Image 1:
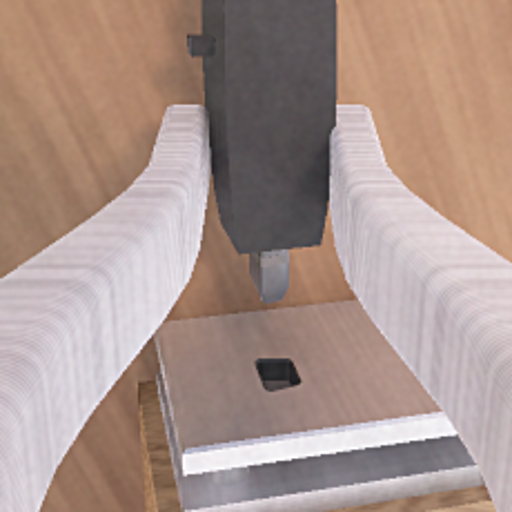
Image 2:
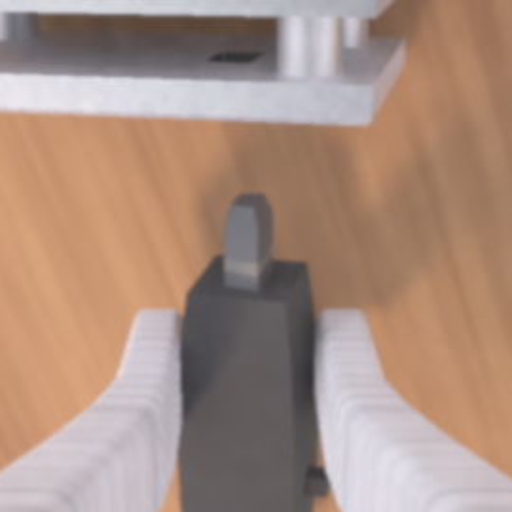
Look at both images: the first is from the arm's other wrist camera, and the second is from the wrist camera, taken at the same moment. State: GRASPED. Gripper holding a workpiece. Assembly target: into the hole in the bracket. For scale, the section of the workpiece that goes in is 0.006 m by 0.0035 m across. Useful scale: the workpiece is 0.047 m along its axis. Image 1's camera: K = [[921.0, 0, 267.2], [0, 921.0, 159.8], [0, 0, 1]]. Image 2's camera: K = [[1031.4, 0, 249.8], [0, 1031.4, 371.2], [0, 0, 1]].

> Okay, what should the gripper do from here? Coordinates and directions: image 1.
Tilt the workpiece's tail end 3° to the near side, pivoting on its tip. Shift the workpiece 1 mm right and 1 mm to the near side. Then slide it straight in.
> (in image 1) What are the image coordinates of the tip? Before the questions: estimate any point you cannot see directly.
[269, 295]
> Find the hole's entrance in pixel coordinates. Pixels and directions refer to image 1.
[278, 373]
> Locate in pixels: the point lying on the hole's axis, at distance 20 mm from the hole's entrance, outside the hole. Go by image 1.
[277, 216]
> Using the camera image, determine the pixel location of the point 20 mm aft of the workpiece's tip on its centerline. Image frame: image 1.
[267, 126]
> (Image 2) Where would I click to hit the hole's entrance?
[236, 92]
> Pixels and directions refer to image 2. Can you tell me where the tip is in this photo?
[247, 199]
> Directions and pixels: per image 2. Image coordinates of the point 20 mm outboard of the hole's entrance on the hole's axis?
[238, 311]
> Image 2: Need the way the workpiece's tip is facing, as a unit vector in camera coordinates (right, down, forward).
[-0.01, -0.88, -0.47]
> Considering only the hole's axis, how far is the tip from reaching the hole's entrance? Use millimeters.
10 mm
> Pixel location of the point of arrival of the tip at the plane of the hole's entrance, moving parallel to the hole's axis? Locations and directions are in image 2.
[246, 90]
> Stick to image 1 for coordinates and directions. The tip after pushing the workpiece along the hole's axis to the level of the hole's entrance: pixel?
[270, 367]
